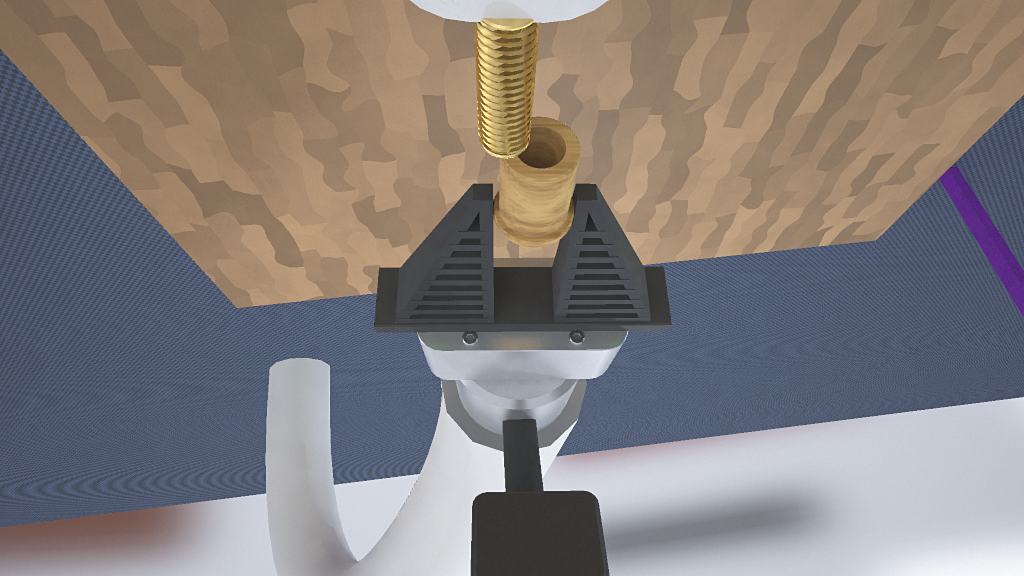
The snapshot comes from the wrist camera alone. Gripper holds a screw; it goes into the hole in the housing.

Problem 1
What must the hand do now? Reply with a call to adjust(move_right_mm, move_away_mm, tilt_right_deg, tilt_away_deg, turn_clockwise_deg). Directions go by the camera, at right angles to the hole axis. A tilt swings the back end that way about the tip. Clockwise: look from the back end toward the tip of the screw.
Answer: adjust(7.1, 1.6, 0, 0, 0)
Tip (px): [504, 138]
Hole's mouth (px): [540, 147]
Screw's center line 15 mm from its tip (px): [505, 80]
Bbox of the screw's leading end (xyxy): [479, 119, 529, 159]
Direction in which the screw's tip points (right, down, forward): [-0.03, 0.41, 0.91]
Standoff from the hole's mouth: 0.38 cm
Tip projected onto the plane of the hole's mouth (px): [504, 151]
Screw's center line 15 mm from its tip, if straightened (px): [505, 80]
